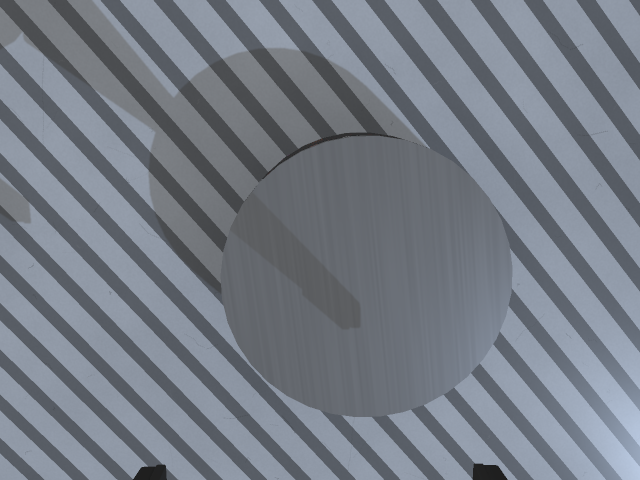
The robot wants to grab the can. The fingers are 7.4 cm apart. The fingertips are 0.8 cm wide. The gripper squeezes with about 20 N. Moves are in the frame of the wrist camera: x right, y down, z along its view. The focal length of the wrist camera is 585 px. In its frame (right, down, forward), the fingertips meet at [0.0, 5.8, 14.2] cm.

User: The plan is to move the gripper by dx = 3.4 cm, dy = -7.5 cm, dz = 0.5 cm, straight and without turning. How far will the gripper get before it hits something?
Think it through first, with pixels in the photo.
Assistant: Path of the gripper's tip: [319, 477] to [453, 170]
Height above the table: 7.2 cm to 5.1 cm
Nothing is in the way.
Answer: All the way

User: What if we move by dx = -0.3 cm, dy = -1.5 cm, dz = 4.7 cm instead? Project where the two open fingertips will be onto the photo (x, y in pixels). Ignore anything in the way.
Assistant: [195, 372] and [424, 371]

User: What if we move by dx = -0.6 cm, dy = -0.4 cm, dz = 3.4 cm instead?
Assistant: [176, 417] and [423, 416]

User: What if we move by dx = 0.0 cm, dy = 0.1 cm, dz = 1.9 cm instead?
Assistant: [185, 454] and [454, 452]

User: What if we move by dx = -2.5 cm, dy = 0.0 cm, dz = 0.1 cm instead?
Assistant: [67, 476] and [370, 474]
